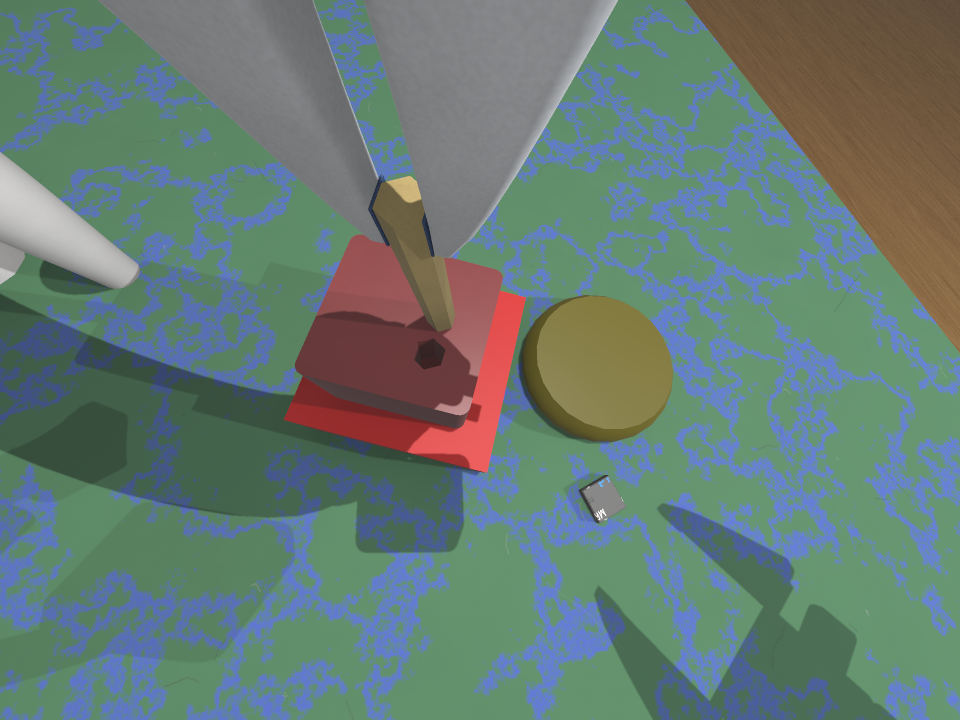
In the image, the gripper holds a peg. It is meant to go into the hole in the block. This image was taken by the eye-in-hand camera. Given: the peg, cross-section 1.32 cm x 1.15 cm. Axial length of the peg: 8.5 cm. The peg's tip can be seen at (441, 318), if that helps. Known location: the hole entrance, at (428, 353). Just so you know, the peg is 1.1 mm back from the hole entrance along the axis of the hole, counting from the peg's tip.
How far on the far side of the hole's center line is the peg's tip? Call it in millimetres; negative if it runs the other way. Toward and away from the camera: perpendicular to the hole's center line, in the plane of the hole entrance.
16.3

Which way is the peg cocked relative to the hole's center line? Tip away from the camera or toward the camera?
Away

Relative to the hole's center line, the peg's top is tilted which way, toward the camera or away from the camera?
Toward

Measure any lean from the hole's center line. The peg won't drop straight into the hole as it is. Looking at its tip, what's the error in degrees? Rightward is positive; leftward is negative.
+6°

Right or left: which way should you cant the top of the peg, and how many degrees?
Right, 6 degrees

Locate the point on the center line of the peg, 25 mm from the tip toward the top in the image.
(435, 299)

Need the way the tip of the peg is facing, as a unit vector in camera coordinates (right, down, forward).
[0.00, 0.20, 0.98]

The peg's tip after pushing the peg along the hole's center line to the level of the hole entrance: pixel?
(441, 319)
